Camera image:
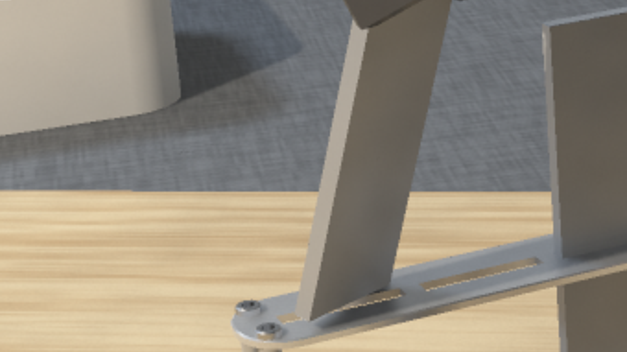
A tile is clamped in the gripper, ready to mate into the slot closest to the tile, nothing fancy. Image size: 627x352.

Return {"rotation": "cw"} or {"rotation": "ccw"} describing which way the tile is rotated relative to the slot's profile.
{"rotation": "ccw"}
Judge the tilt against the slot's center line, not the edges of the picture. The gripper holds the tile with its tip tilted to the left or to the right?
The tip is tilted to the left.
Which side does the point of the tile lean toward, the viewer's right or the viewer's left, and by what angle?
The viewer's left, 14.9°
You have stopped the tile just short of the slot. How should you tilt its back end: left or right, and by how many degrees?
Left, 14.9°
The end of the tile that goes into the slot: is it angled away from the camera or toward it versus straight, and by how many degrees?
Away from the camera, 6.4°
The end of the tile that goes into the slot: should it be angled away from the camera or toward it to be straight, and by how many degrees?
Toward the camera, 6.4°
